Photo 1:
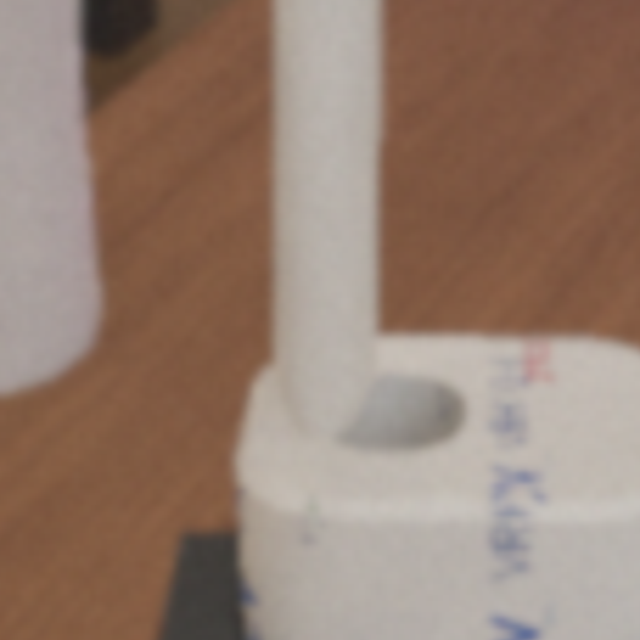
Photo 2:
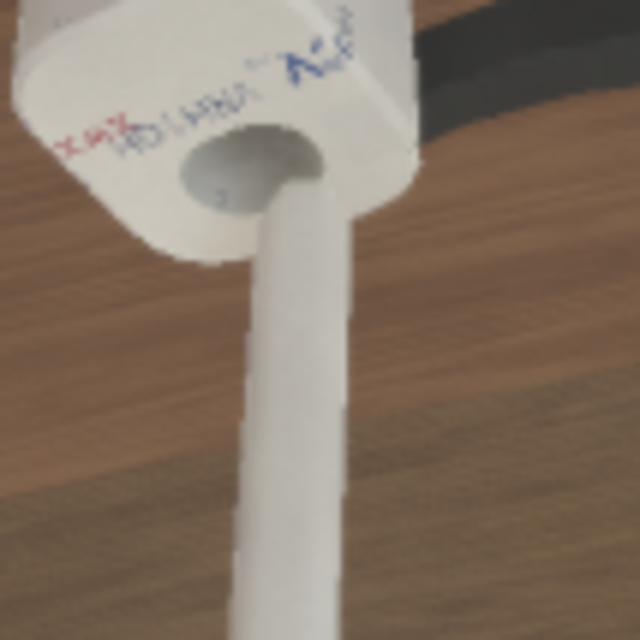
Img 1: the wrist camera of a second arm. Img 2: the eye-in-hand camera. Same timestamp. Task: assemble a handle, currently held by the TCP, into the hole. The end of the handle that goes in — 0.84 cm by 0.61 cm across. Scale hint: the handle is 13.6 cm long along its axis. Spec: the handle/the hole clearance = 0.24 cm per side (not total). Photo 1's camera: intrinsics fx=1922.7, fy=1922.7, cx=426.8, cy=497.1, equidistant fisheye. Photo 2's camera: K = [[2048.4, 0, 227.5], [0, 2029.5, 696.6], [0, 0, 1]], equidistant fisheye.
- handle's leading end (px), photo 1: (325, 424)
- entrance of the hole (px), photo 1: (393, 411)
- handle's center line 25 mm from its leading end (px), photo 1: (326, 93)
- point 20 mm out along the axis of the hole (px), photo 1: (390, 157)
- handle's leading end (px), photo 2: (305, 193)
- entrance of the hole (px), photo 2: (252, 170)
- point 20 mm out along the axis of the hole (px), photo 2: (250, 342)
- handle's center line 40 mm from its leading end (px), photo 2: (286, 562)
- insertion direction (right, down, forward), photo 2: [0.01, -0.88, 0.48]
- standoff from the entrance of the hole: 0 mm
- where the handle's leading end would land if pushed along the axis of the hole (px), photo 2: (305, 191)
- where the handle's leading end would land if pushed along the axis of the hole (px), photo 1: (325, 427)
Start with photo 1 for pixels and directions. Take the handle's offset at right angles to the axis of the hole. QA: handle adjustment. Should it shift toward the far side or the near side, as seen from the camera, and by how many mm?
Far side, 2 mm
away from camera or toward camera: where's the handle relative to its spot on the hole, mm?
toward camera, 2 mm
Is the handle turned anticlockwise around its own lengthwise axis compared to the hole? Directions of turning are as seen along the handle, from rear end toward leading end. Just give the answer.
no
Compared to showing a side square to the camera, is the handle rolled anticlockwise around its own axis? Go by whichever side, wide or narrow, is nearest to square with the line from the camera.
no
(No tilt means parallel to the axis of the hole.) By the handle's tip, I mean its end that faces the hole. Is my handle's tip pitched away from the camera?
No.
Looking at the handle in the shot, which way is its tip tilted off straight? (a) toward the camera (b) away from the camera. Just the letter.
a
